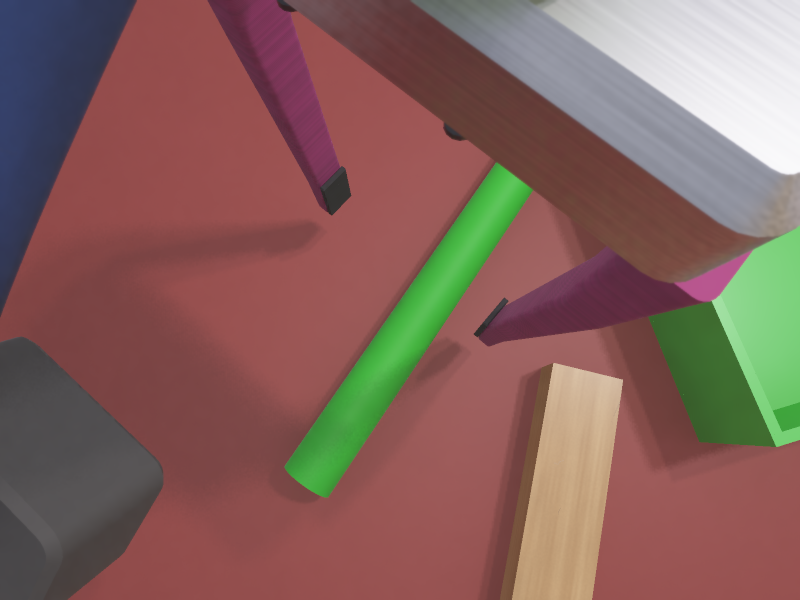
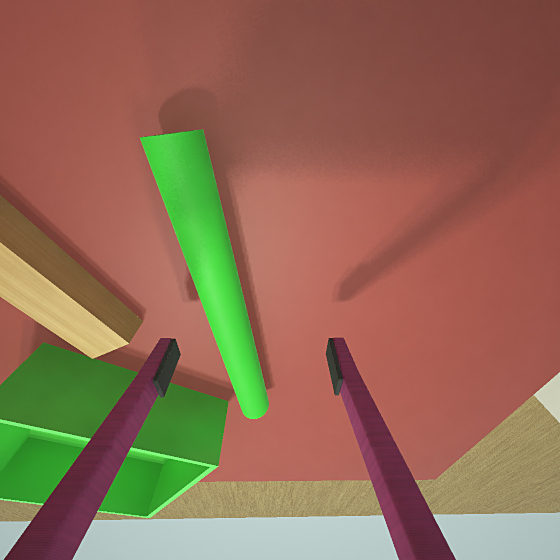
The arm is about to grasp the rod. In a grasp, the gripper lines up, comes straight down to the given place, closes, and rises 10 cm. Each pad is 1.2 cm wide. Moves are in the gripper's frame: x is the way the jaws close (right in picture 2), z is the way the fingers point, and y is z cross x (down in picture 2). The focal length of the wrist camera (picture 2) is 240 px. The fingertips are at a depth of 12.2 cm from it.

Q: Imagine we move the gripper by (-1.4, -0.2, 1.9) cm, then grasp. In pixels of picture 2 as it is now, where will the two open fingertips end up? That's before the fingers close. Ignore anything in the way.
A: (163, 317) and (297, 317)

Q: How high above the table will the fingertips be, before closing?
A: 0.8 cm

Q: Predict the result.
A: It's held firmly, and lifts cleanly.

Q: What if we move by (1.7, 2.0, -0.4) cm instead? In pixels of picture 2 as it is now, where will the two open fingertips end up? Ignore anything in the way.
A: (216, 376) and (354, 375)

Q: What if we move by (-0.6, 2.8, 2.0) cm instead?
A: (189, 349) and (306, 349)

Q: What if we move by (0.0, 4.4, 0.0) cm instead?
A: (194, 394) and (317, 393)
